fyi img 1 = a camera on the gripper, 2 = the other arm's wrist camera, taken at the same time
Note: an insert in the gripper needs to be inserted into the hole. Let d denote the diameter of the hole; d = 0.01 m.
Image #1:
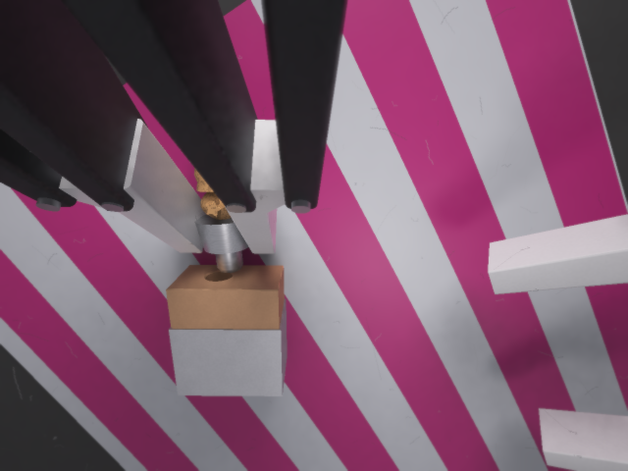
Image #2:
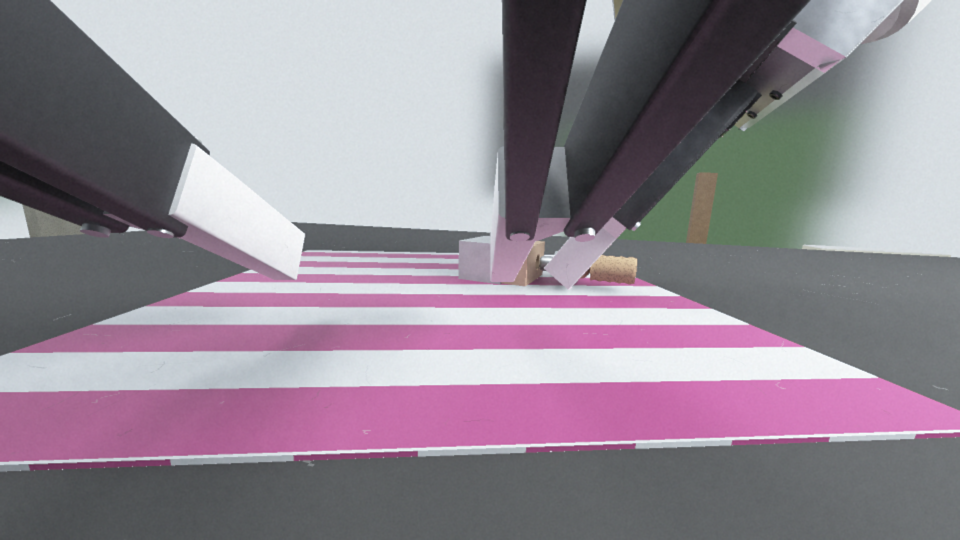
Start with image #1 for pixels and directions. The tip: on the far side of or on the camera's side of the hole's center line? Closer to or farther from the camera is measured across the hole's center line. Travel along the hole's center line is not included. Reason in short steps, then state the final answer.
Image #1: tip at (230, 268), hole at (218, 275)
Image #2: tip at (540, 263), hole at (537, 262)
Let g be the gap along the axis, d the offset away from image #1's camera, and s the offset to the right in image #1
s ≈ 4.6 mm
In image #1 it looks 2.1 mm out along the axis: 0.92 g + 0.39 d - 0.01 s = 2.1
In image #2 it looks 0.4 mm across the axis (down is positive): 0.9 d + 0.43 s = 0.4
Solving: g = 3.1 mm, d = -1.8 mm
Answer: camera's side
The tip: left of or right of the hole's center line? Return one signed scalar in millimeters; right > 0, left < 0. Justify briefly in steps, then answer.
Tip at (230, 268), hole at (218, 275)
Gap along the axis ≈ 3.1 mm
Pushed straight in, it lands at (231, 276)
Its miss has a component of 12.4 px right
Scale that way ≈ 2.67 px/mm
Offset = 12.4 / 2.67 = 4.6 mm
Answer: 4.6
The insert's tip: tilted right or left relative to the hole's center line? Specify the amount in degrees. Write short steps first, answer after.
Tip at (230, 268)
20 mm back along its center line: (224, 218)
If it were straight, that would be at (227, 218)
The difference has a component of 3.2 px left
At about 2.82 px/mm, that's 3.2 / 2.82 = 1.1 mm
Its tail end leans asin(1.1 / 20) = 3° that way, so its tip points right
Answer: 3° right
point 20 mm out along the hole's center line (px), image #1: (214, 225)
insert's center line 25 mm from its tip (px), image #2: (580, 266)
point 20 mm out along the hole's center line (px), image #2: (568, 265)
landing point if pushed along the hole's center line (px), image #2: (535, 262)
